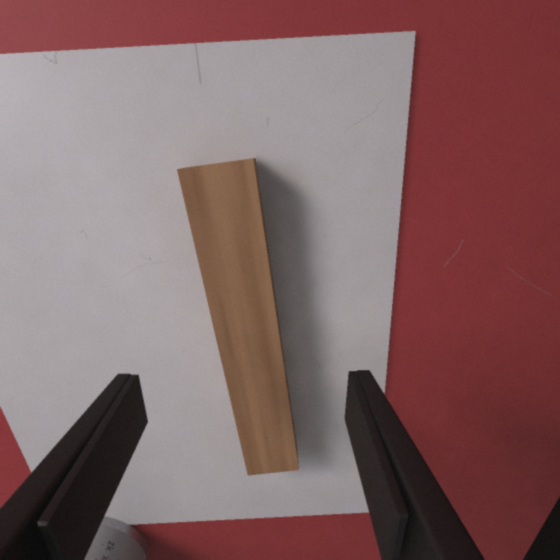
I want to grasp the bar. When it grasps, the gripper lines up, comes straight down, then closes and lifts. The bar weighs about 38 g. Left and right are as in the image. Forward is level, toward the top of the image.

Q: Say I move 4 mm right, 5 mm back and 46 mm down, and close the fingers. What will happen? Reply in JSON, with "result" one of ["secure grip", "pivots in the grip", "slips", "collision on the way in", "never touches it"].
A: {"result": "secure grip"}
